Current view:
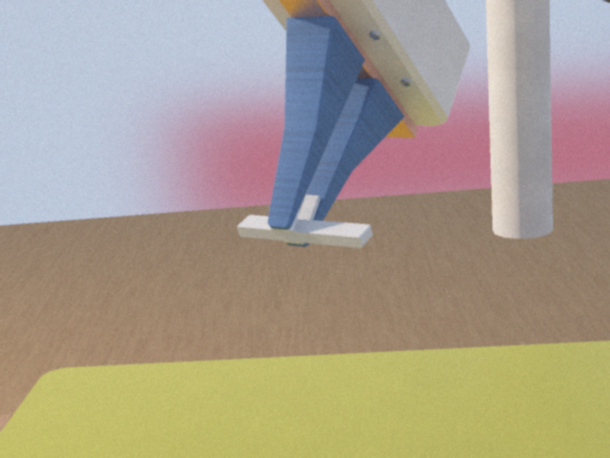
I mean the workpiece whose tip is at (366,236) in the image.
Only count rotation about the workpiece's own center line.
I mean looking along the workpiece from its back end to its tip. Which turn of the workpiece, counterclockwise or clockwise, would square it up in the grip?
Clockwise

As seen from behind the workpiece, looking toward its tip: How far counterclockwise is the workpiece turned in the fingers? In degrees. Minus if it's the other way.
+30.6
